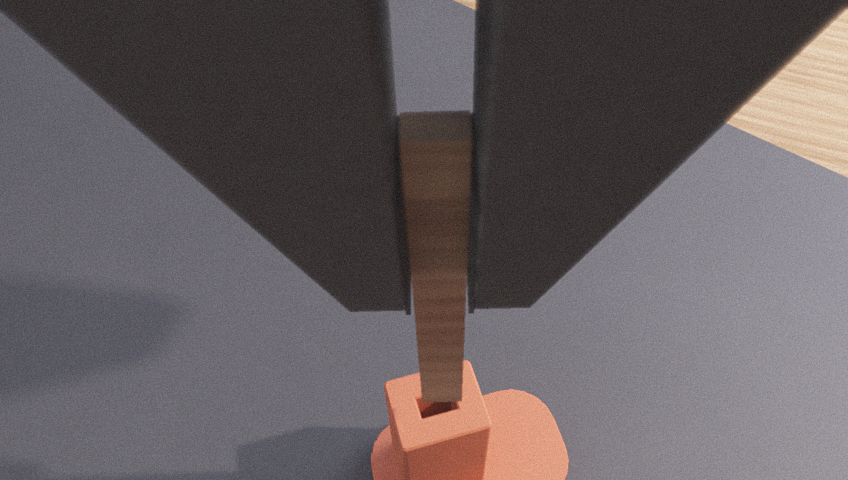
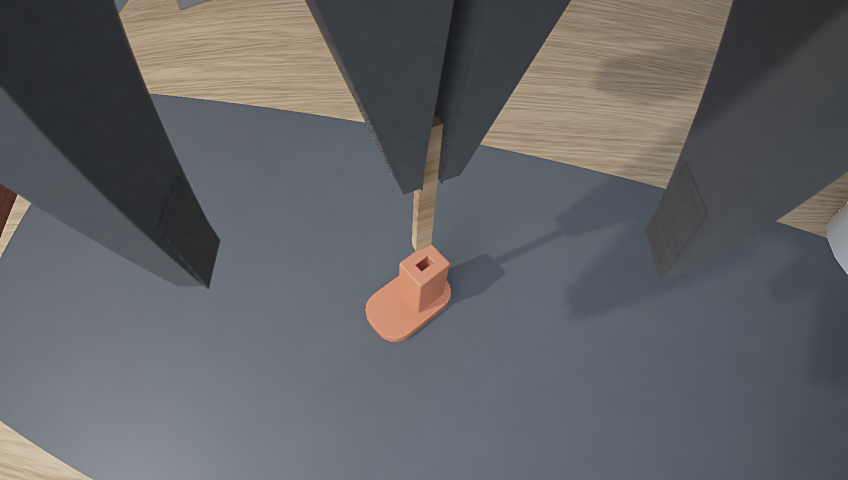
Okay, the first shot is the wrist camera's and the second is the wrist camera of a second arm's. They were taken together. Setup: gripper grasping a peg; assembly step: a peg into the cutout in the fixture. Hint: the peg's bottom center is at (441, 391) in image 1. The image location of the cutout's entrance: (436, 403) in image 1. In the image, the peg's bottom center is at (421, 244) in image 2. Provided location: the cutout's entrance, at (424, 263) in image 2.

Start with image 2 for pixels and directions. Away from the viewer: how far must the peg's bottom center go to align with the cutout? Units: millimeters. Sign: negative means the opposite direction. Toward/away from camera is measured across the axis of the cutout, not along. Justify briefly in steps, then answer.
Image 2: bottom at (421, 244), cutout at (424, 263)
Image 1: bottom at (441, 391), cutout at (436, 403)
Let g be the gap along the axis, d the offset away from image 2's camera, and s the offset to the right in image 2
s ≈ -2.4 mm
In image 2 it looks 7.7 mm out along the axis: 0.47 g + 0.88 d + 0.01 s = 7.7
In image 1 it looks 2.1 mm out along the axis: 0.4 g - 0.79 d + 0.47 s = 2.1
Solving: g = 12.4 mm, d = 2.2 mm
Answer: -2.2
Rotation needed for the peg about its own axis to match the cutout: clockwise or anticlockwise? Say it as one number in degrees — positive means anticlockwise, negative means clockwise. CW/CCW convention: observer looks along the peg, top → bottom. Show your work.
Across its bottom, its midline runs from (413, 247) to (428, 241)
Matched to the cutout, that would run from (415, 249) to (427, 240)
So it's rolled about 15° clockwise
Answer: 15
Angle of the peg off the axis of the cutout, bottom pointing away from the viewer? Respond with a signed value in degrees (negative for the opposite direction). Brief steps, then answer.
Bottom at (421, 244)
50 mm back along its center line: (426, 166)
If it were straight, that would be at (428, 171)
The difference has a component of 4.8 px away from the viewer
At about 2.23 px/mm, that's 4.8 / 2.23 = 2.2 mm
Its top leans asin(2.2 / 50) = 3° that way, so its bottom points toward the viewer
Answer: -3
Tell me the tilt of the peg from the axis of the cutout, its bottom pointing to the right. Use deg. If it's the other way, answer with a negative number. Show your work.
Bottom at (421, 244)
50 mm back along its center line: (426, 166)
If it were straight, that would be at (428, 171)
The difference has a component of 2.0 px to the left
At about 2.9 px/mm, that's 2.0 / 2.9 = 0.7 mm
Its top leans asin(0.7 / 50) = 1° that way, so its bottom points to the right
Answer: 1
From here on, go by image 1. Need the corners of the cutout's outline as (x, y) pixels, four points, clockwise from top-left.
(415, 398), (451, 388), (458, 408), (421, 418)
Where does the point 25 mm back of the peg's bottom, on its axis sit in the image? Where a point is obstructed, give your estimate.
(440, 329)
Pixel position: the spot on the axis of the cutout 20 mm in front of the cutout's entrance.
(436, 356)
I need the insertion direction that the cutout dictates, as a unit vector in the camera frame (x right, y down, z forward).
[0.02, 0.58, 0.81]
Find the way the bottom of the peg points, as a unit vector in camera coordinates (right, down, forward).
[0.03, 0.55, 0.84]
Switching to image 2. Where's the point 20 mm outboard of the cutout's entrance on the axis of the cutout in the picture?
(427, 240)
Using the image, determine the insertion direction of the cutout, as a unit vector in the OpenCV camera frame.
[-0.05, 0.51, 0.86]
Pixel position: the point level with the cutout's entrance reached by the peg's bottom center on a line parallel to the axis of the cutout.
(420, 258)
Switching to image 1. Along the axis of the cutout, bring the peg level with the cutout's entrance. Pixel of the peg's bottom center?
(441, 418)
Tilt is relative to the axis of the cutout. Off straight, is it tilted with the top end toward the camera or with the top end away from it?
Top toward
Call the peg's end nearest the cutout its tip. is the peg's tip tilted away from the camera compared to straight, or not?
yes
